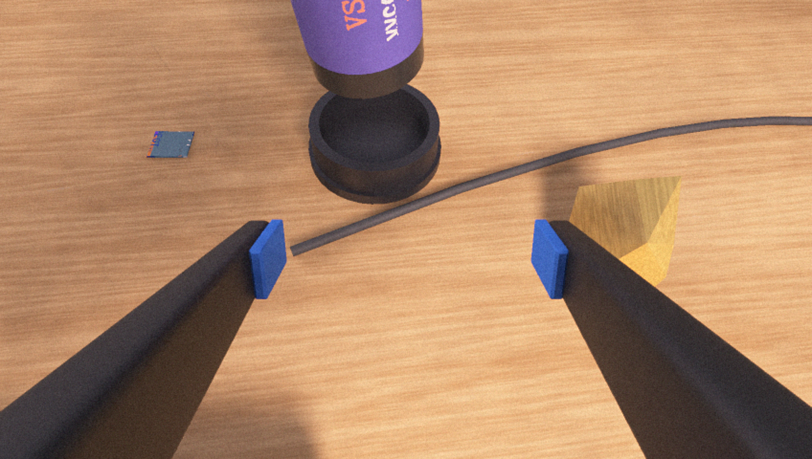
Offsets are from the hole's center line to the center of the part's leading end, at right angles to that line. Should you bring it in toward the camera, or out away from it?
Out away from it

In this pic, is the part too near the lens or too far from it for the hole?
Too near

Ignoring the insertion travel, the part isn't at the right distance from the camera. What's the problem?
It's too close to the camera.

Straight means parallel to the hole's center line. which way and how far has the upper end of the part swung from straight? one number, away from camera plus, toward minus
-4°

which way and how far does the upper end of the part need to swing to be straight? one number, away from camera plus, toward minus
+4°

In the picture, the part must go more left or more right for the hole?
More right

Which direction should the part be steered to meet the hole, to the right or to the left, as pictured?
It should be steered to the right.

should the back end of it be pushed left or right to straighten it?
right

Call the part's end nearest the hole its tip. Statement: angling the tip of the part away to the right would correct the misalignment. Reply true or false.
false
